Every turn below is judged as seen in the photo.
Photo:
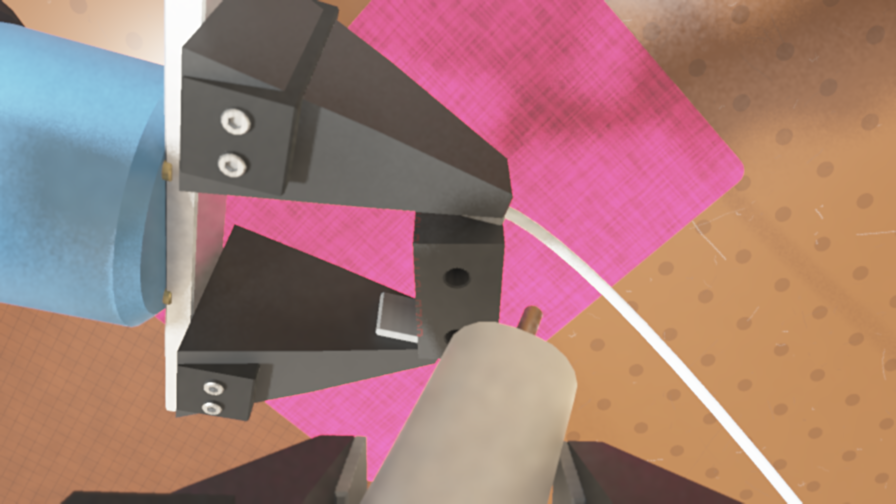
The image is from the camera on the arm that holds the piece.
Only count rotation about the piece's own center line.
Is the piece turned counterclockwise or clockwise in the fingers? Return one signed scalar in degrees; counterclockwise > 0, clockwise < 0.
-12
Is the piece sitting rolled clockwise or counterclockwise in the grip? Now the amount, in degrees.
12 deg clockwise
